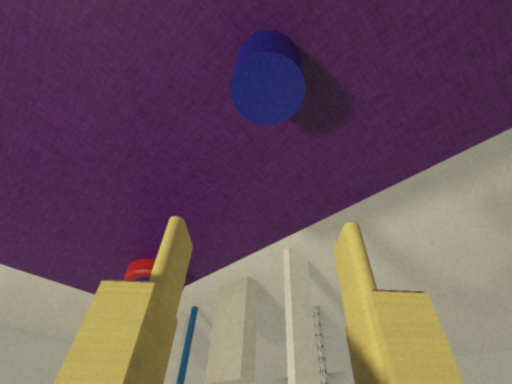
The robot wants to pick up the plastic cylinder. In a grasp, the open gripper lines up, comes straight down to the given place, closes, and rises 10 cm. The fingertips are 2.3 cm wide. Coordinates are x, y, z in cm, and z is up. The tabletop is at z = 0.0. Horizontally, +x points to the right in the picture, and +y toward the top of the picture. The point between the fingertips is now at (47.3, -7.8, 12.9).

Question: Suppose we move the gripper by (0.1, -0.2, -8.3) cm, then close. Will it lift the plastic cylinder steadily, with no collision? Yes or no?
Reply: No

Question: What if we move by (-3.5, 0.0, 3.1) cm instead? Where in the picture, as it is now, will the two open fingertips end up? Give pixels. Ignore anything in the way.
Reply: (66, 304) and (247, 311)

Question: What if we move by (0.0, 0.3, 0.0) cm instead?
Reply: (188, 228) and (339, 233)
